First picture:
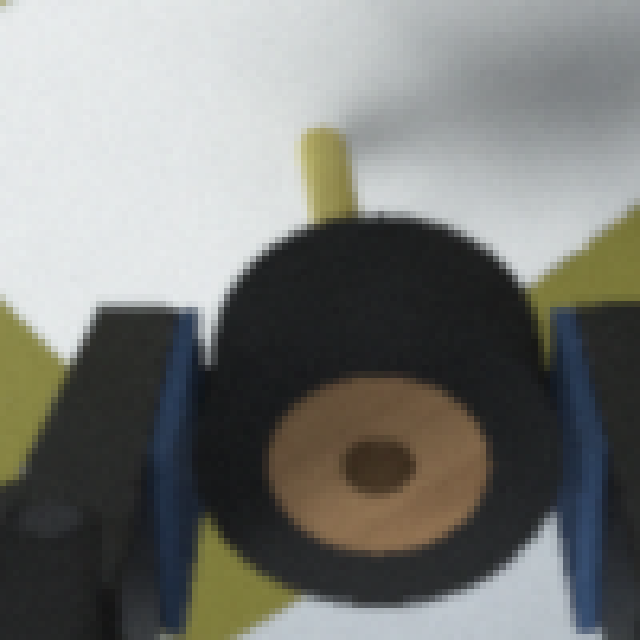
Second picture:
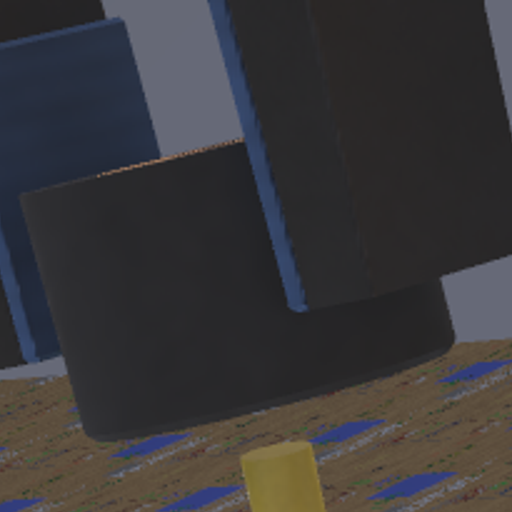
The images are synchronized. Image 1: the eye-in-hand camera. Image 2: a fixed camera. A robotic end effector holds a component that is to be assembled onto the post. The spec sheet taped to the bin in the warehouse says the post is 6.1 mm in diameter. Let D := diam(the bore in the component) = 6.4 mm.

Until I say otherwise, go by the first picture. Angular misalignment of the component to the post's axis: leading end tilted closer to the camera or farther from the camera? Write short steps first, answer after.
If it were straight, the component would be seen about 31° from end-on
It's seen about 29° from end-on
Its back end leans 31 - 29 = 2° closer to the camera, so its leading end points farther from the camera
=> Farther
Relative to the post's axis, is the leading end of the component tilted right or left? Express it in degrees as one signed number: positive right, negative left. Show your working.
Leading end at [377, 354]
20 mm back along its center line: [378, 460]
If it were straight, that would be at [402, 464]
The difference has a component of 22.8 px left
At about 11.59 px/mm, that's 22.8 / 11.59 = 2.0 mm
Its back end leans asin(2.0 / 20) = 6° that way, so its leading end points right
=> 6
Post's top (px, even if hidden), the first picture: [359, 331]
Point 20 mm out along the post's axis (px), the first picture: [382, 436]
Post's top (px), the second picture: [275, 450]
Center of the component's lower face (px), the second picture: [273, 394]
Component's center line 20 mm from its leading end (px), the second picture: [210, 161]
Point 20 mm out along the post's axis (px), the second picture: [225, 218]
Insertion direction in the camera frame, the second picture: [0.17, 0.95, 0.26]
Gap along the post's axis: 4.8 mm
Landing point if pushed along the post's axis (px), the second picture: [285, 450]
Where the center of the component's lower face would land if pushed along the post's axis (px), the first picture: [371, 330]
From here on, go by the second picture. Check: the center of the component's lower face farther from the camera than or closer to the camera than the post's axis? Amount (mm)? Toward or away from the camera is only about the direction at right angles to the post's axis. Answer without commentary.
Closer, 0.9 mm
